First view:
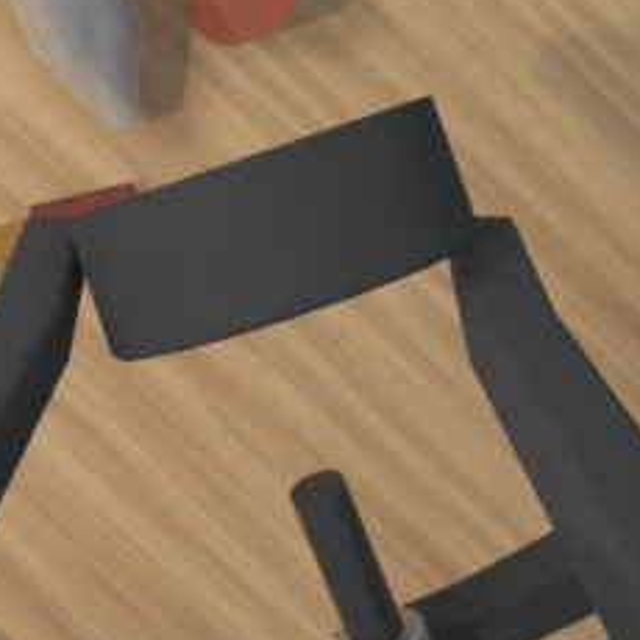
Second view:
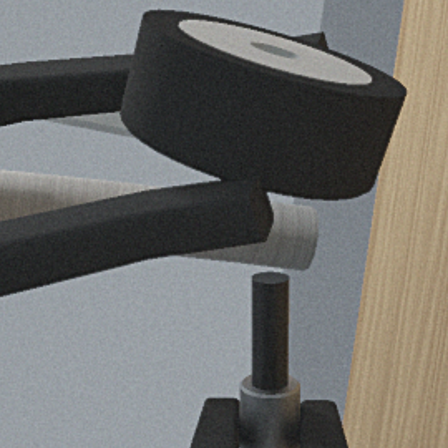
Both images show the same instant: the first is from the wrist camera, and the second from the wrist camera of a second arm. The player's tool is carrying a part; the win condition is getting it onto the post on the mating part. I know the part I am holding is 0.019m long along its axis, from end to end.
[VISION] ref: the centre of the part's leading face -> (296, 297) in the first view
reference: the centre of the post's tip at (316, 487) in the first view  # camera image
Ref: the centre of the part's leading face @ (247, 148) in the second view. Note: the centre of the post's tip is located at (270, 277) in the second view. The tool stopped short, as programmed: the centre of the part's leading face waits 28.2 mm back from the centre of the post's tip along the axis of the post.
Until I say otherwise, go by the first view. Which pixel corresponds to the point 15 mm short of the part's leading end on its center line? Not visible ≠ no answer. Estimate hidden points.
(258, 188)
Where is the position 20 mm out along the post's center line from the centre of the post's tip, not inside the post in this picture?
(264, 360)
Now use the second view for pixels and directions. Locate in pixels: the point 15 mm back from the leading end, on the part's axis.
(269, 72)
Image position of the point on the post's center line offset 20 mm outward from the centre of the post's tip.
(270, 183)
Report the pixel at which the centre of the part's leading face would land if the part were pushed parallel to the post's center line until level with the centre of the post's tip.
(247, 287)
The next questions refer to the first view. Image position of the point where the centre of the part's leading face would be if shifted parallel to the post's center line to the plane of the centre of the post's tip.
(370, 481)
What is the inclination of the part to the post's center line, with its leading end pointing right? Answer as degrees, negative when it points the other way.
-3
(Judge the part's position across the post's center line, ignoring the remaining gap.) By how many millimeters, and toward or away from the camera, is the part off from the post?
4 mm toward the camera.
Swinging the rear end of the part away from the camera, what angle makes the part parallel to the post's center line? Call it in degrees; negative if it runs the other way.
-17
